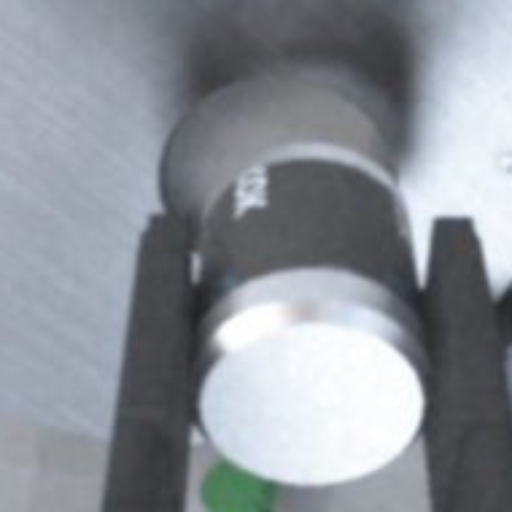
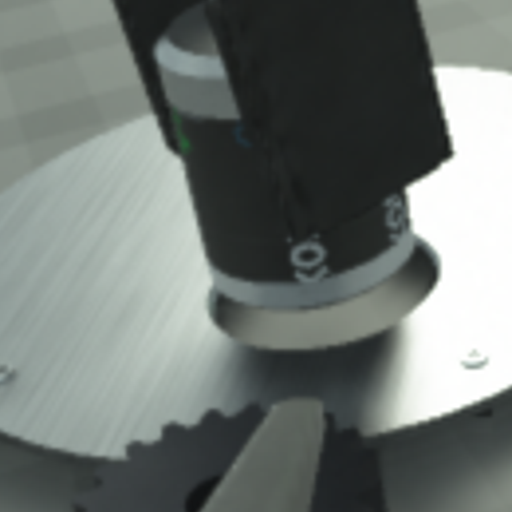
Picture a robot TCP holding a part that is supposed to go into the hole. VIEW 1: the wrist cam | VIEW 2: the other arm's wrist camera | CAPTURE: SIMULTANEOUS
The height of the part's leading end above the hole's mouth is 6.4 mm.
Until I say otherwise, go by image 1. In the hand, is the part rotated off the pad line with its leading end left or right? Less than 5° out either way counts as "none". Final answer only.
none
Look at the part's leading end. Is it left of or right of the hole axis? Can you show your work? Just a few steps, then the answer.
Leading end at [306, 226], hole at [277, 186]
Gap along the axis ≈ 6.4 mm
Pushed straight in, it lands at [305, 202]
Its miss has a component of 27.4 px right
Scale that way ≈ 6.58 px/mm
Offset = 27.4 / 6.58 = 4.2 mm
Answer: Right
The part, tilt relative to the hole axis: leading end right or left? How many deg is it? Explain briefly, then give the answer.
Leading end at [306, 226]
30 mm back along its center line: [309, 361]
If it were straight, that would be at [309, 361]
The difference has a component of 0.0 px right
At about 7.86 px/mm, that's 0.0 / 7.86 = 0.0 mm
Its rear end leans asin(0.0 / 30) = 0° that way
Answer: 0°
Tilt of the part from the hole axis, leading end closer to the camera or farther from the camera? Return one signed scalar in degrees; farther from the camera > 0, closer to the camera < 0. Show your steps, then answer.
Leading end at [306, 226]
30 mm back along its center line: [309, 361]
If it were straight, that would be at [309, 361]
The difference has a component of 0.1 px farther from the camera
At about 5.88 px/mm, that's 0.1 / 5.88 = 0.0 mm
Its rear end leans asin(0.0 / 30) = 0° that way
Answer: 0
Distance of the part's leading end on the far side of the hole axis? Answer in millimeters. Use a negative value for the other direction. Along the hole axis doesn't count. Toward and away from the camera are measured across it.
2.9
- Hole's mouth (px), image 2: [325, 281]
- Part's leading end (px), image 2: [315, 262]
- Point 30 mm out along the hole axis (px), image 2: [288, 102]
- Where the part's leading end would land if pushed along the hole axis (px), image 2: [322, 299]
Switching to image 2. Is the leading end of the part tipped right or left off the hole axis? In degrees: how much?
0°
